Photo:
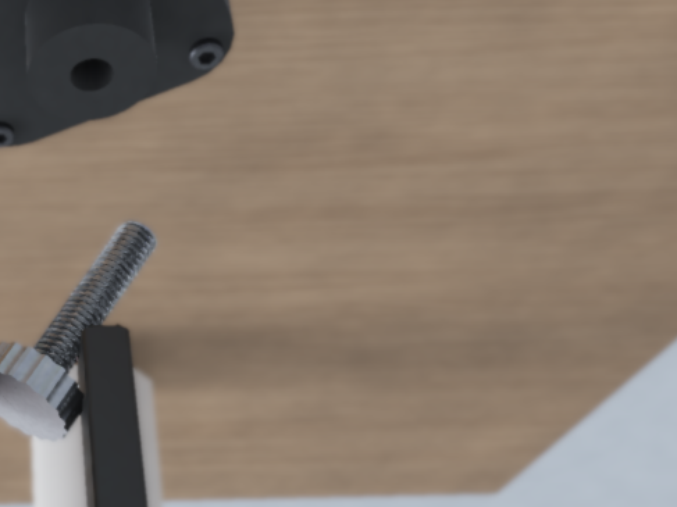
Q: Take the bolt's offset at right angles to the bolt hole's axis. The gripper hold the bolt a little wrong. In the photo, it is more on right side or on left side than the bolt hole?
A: Right side
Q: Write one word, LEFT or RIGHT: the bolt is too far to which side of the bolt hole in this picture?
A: RIGHT
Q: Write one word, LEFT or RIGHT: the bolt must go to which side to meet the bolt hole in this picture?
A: LEFT
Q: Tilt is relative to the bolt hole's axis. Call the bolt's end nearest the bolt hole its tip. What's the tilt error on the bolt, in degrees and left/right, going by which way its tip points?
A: 33° right
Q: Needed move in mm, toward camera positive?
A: 4 mm
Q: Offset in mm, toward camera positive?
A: -4 mm
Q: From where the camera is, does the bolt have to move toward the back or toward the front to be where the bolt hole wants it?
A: front
